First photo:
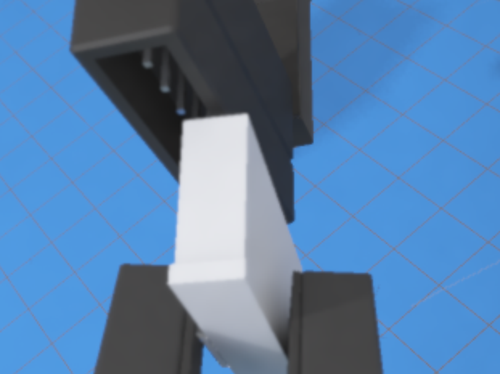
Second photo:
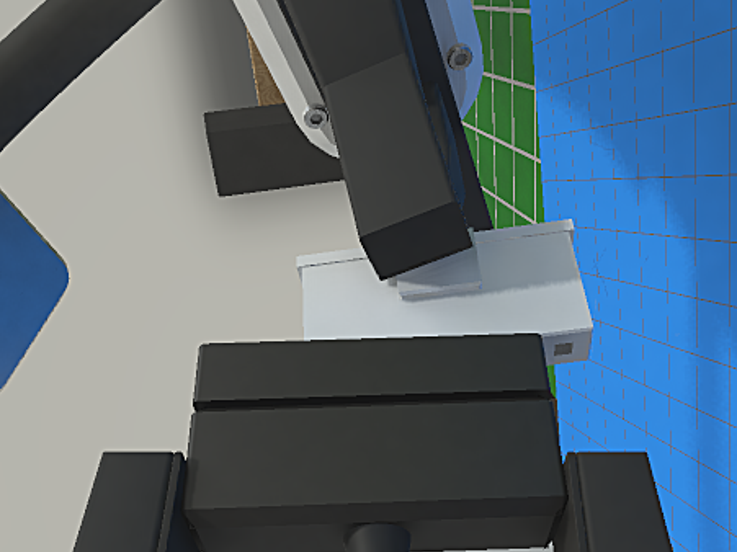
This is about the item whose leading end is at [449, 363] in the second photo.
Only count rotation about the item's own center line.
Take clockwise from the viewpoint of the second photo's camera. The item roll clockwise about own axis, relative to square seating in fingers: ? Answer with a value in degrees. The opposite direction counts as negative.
12
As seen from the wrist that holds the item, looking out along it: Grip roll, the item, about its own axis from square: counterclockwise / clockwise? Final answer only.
Counterclockwise
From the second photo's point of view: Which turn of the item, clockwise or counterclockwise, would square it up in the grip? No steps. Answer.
Counterclockwise
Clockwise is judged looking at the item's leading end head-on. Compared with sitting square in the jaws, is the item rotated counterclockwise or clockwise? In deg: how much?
Clockwise, 12 degrees
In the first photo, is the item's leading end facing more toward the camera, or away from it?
Away
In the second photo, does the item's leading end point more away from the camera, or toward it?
Toward
